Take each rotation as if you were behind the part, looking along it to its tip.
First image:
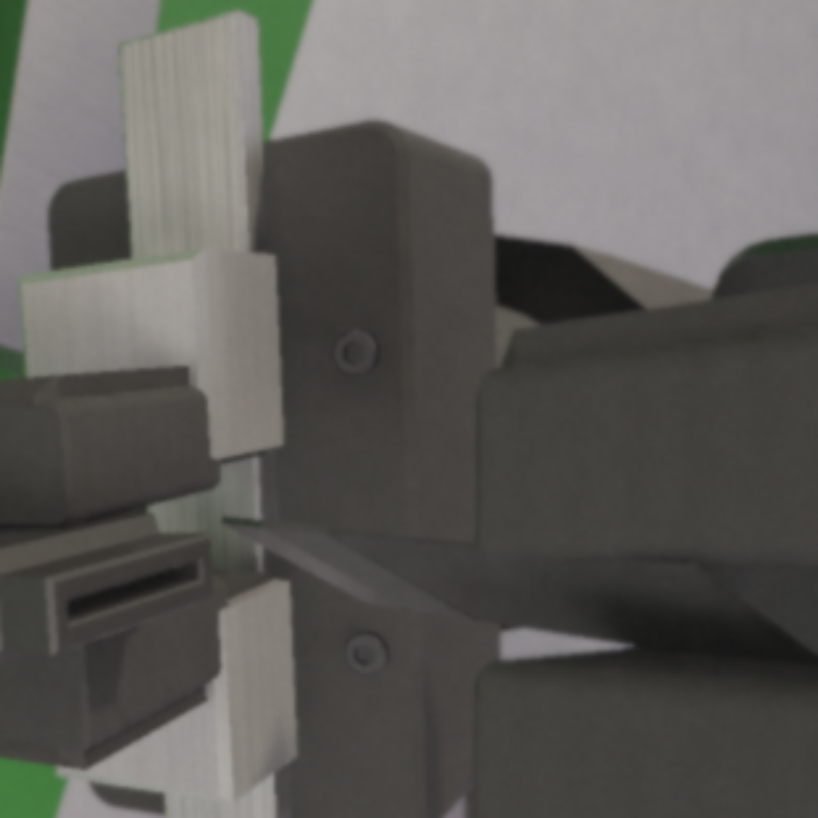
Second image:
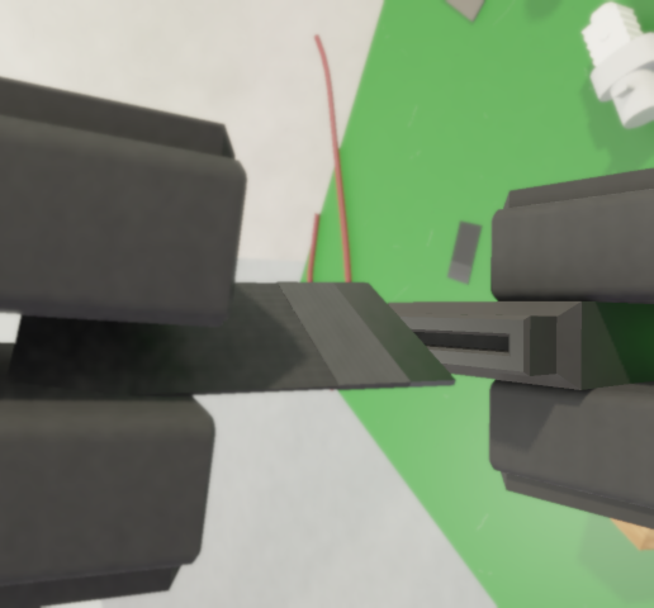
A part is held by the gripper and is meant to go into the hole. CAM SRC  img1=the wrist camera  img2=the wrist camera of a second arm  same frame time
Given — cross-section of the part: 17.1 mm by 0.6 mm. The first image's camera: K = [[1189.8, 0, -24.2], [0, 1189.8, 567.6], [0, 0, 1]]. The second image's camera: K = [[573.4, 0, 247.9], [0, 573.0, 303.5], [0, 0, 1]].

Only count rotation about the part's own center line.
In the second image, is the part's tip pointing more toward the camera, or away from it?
away
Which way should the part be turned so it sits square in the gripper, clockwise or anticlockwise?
anticlockwise
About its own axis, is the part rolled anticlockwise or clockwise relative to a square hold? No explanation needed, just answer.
clockwise
